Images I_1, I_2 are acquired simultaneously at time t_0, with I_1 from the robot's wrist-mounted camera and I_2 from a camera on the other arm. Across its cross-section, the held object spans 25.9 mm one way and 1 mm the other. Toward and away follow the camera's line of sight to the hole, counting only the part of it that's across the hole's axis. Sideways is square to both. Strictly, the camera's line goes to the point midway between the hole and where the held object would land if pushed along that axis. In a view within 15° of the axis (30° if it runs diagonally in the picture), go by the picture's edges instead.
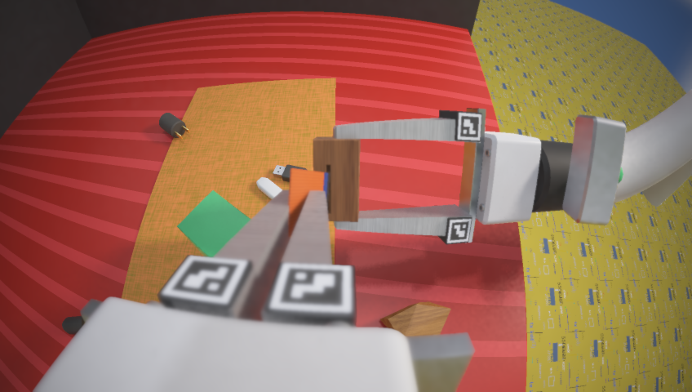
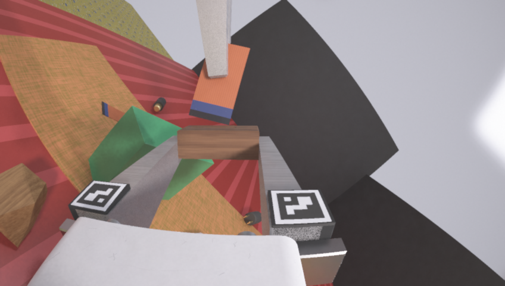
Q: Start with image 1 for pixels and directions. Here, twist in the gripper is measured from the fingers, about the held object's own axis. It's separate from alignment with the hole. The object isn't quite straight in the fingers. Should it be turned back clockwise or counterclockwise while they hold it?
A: It should be turned back counterclockwise, 2 degrees.
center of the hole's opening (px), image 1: (328, 189)
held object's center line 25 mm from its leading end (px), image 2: (219, 81)
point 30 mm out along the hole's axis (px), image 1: (320, 207)
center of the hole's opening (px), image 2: (213, 126)
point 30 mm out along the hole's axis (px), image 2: (213, 77)
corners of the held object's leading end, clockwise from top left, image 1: (328, 173), (330, 173), (326, 222), (325, 221)
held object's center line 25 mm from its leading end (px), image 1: (311, 199)

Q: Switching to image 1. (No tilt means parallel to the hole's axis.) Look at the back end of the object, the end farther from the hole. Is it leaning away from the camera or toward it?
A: Toward it

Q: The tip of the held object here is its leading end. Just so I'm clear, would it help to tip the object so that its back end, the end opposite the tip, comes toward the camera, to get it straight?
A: No
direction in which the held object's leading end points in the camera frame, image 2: [-0.25, 0.97, 0.02]
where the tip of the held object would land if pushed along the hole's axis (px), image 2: (208, 126)

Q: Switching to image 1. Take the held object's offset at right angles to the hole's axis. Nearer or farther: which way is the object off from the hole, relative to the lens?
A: Farther

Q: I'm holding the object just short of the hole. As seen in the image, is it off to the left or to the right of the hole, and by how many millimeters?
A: To the right, 1.3 mm

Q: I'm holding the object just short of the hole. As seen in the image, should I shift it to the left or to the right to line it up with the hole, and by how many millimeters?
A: To the left, 1.3 mm
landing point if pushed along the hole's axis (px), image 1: (328, 195)

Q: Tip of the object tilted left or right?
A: Right

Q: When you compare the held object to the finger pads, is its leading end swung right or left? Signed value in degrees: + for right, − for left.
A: 13
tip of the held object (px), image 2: (208, 120)
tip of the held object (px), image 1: (327, 197)
